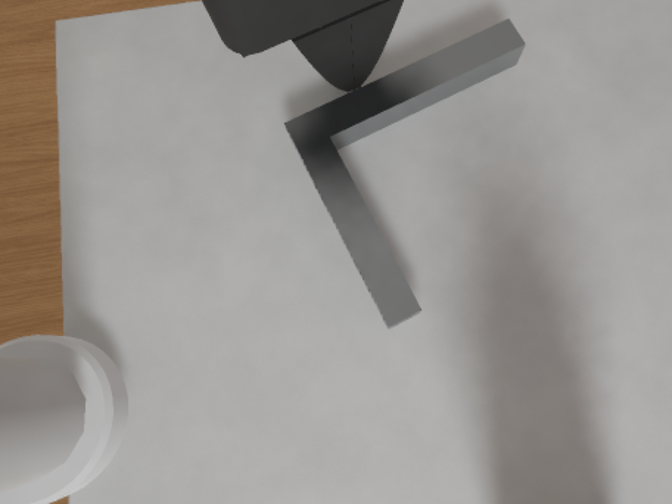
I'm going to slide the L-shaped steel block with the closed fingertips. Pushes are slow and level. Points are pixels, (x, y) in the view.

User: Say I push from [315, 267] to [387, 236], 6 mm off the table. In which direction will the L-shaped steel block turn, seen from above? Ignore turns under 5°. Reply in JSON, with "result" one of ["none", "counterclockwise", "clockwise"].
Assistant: {"result": "counterclockwise"}
